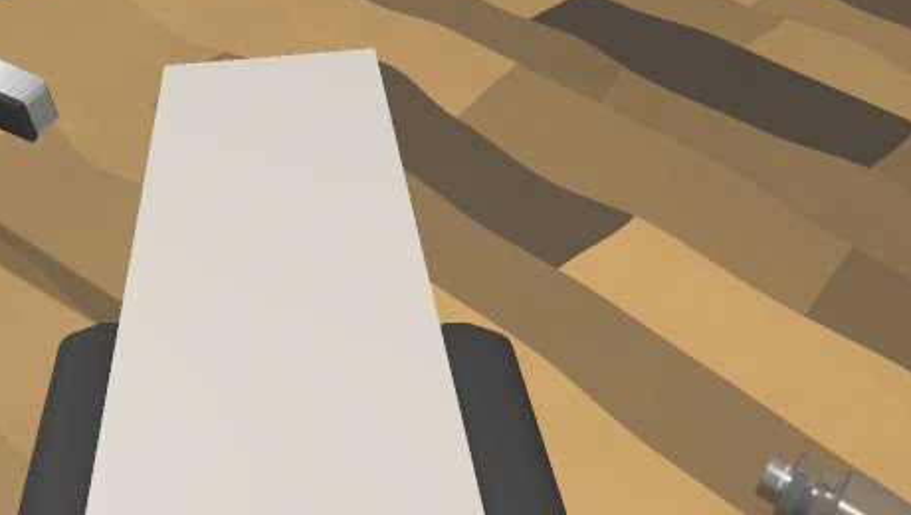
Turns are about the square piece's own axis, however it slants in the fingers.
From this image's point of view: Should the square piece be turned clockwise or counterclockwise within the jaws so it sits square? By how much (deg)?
clockwise, 5°
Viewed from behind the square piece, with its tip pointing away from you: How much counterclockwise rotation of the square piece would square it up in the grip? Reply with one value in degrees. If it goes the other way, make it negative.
-5
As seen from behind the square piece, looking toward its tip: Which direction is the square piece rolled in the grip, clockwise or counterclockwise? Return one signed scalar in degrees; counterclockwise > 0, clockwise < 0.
5
